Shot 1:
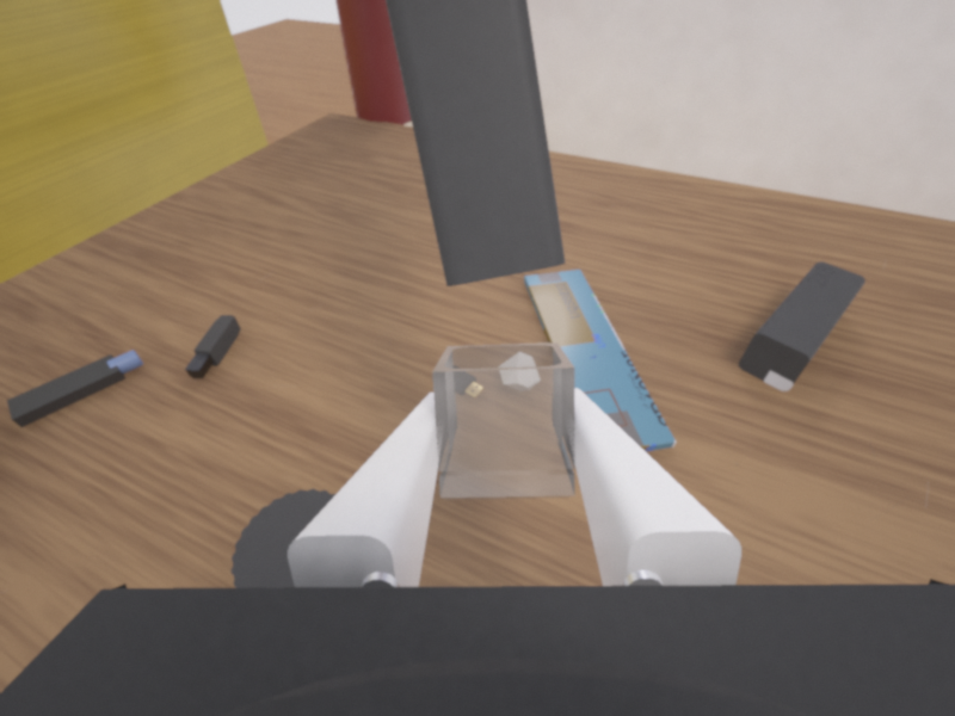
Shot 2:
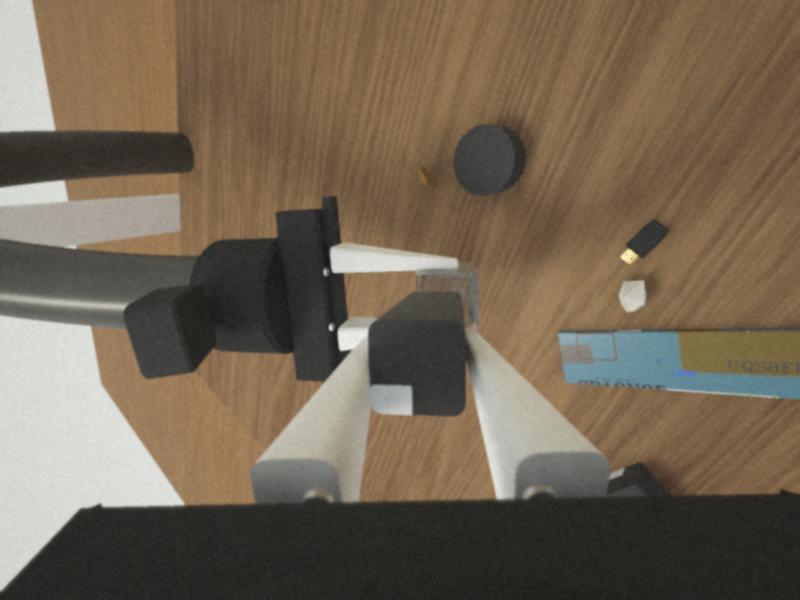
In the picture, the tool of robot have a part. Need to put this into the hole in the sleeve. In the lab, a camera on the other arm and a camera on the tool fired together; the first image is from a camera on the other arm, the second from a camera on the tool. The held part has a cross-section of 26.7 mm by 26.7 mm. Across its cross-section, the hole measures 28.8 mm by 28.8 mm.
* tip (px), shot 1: [505, 270]
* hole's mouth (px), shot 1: [502, 355]
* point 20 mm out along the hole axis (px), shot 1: [500, 279]
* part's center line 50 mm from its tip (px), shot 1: [463, 37]
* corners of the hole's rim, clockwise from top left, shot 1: [453, 347], [551, 344], [564, 365], [442, 369]
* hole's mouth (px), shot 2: [447, 303]
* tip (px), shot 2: [434, 318]
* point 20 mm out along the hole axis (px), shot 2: [449, 314]
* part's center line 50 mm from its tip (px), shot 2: [426, 340]
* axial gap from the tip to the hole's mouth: 22.4 mm
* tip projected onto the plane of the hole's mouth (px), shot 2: [433, 306]
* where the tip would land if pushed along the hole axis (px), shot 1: [507, 361]
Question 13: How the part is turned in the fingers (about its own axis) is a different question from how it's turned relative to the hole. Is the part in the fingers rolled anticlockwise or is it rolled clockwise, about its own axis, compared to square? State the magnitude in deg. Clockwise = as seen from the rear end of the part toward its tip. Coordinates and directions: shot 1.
clockwise, 1.8 deg
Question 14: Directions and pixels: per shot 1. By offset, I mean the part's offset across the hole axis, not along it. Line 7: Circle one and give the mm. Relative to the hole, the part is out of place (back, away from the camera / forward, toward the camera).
Forward, toward the camera, 7.5 mm
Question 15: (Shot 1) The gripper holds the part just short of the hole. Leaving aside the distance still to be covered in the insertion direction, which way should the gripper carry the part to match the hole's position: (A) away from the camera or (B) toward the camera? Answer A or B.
A
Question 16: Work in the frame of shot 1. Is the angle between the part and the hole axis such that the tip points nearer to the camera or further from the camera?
further
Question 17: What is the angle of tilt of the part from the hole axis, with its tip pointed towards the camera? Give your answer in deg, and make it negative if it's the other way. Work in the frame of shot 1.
-3.8
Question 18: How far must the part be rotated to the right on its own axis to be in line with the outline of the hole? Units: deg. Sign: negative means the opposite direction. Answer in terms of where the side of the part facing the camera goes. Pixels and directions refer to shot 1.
1.1
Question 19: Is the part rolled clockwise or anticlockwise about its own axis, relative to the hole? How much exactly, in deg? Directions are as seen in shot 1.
clockwise, 1.1 deg
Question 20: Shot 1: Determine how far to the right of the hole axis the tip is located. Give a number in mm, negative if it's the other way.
1.3
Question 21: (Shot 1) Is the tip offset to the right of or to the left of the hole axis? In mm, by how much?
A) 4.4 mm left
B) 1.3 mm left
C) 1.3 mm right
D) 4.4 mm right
C
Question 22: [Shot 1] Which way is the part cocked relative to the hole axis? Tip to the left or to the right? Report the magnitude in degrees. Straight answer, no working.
right, 8.6 deg
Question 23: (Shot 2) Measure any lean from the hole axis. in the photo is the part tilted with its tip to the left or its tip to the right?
right
